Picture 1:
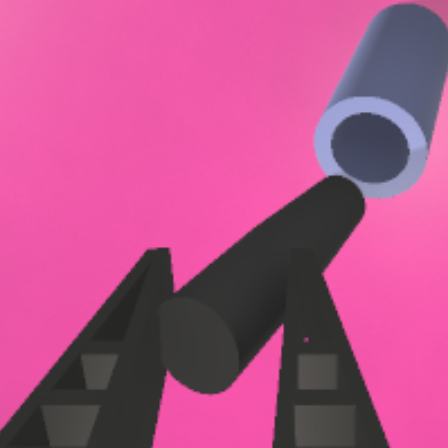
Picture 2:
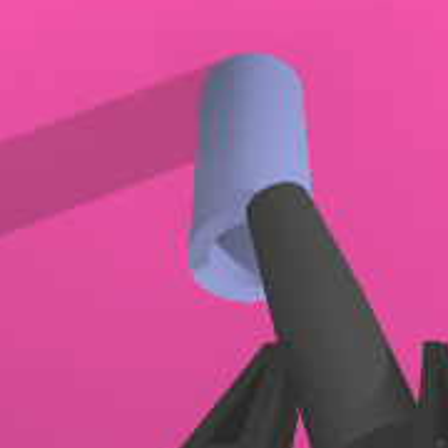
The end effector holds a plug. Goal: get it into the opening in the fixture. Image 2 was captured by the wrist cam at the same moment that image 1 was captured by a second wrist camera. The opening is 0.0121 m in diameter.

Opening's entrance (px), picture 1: (369, 148)
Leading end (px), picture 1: (340, 201)
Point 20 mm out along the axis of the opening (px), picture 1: (341, 226)
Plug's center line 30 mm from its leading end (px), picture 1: (235, 304)
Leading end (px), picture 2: (278, 206)
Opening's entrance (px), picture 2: (253, 255)
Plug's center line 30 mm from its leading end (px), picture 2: (351, 391)
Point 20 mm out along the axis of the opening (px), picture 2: (255, 370)
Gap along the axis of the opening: 1 mm
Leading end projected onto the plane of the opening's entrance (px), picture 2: (277, 200)
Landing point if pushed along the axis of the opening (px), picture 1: (341, 196)
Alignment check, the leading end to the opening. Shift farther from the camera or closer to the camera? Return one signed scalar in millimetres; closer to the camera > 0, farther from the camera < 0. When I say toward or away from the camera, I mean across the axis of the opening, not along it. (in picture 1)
10
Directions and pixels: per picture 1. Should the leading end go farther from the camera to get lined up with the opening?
No
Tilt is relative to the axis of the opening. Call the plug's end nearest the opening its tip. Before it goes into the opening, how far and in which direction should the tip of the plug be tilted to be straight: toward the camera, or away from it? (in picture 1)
2.1° toward the camera
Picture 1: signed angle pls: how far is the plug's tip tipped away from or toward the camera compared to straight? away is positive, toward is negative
+2.1°
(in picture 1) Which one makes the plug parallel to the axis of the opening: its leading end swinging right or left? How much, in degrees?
Left, 14.1 degrees
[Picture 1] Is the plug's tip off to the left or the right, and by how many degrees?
The right, 14.1°
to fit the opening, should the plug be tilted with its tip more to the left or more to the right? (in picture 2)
right
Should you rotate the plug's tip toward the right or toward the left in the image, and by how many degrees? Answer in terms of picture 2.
Toward the right, 13.3°
